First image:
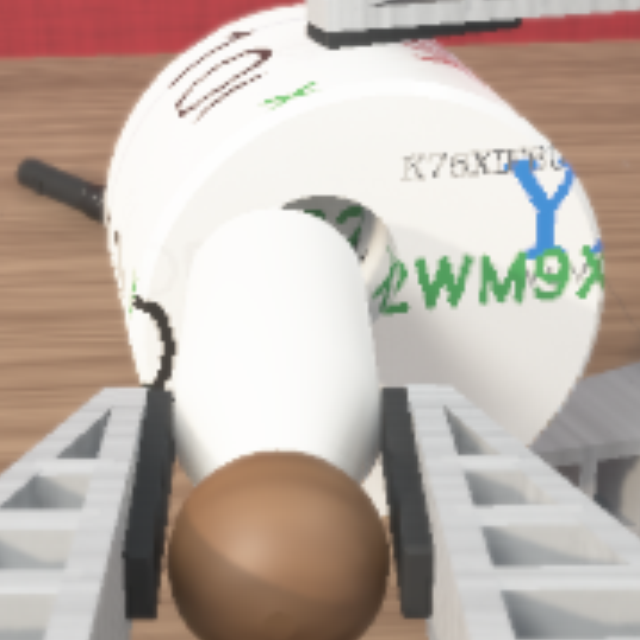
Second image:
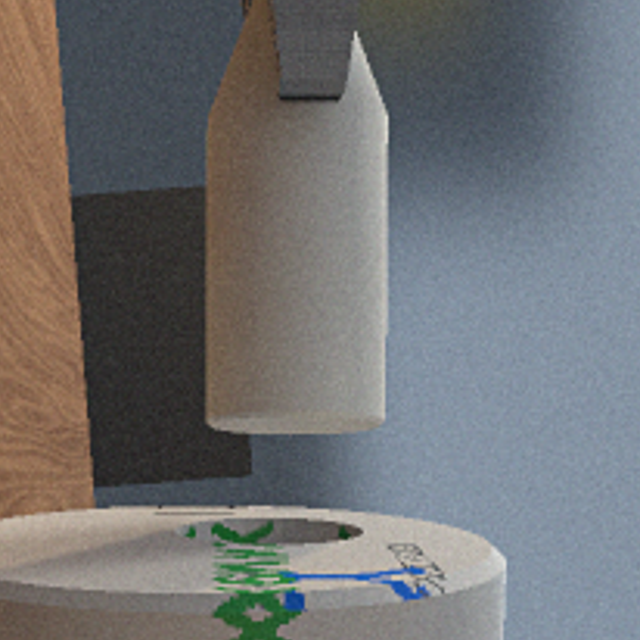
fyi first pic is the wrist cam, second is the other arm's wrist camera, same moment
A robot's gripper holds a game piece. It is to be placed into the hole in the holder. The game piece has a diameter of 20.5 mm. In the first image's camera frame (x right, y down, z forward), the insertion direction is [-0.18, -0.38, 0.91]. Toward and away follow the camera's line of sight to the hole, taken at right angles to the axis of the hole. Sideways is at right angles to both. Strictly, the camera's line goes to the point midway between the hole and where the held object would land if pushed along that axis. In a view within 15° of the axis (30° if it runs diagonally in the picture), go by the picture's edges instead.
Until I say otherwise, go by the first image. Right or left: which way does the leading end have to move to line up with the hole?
right
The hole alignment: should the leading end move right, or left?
right
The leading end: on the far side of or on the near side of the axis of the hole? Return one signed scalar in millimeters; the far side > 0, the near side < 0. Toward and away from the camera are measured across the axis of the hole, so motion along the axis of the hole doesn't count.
-5.9
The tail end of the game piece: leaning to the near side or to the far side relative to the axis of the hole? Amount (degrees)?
4° to the near side
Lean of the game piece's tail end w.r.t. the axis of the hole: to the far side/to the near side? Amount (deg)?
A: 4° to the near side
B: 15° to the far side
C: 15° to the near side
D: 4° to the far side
A
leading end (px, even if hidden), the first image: (276, 289)
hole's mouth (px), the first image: (317, 273)
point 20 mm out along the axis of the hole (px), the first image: (354, 341)
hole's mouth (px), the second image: (269, 530)
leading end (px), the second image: (295, 425)
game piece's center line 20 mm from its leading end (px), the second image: (296, 249)
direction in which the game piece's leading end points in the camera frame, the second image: [-0.01, 1.00, 0.02]
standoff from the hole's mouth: 11.0 mm
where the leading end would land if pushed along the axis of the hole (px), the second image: (294, 521)
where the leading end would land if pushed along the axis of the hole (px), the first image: (260, 254)
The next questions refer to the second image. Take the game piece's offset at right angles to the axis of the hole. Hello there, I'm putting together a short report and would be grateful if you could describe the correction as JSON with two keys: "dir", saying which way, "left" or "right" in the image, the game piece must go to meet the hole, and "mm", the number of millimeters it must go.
{"dir": "left", "mm": 2.8}
